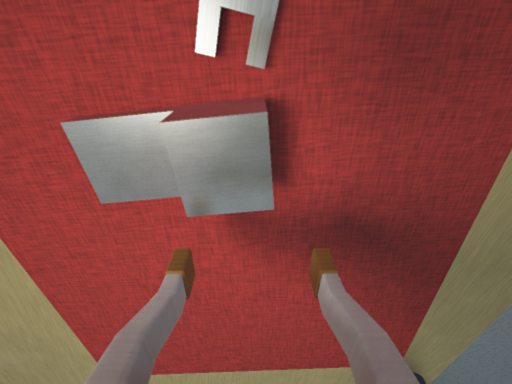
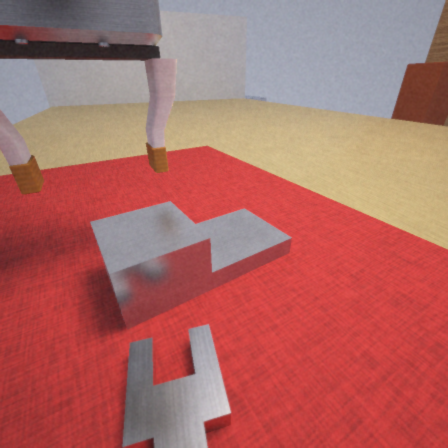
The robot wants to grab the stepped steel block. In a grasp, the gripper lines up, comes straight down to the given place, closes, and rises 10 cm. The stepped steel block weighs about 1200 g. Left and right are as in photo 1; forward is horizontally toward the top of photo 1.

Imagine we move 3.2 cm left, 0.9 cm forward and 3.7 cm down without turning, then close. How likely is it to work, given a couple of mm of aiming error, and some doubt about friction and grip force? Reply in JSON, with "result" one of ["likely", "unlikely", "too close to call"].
{"result": "unlikely"}
